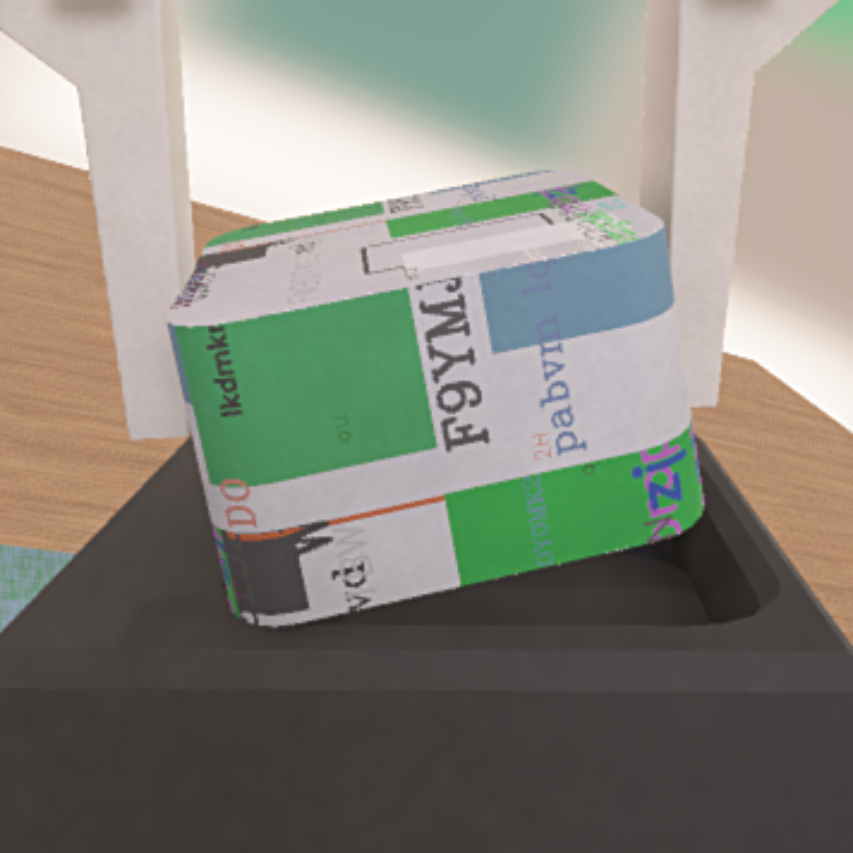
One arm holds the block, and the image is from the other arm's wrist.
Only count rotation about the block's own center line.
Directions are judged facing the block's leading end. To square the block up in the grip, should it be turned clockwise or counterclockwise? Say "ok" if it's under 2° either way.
ok
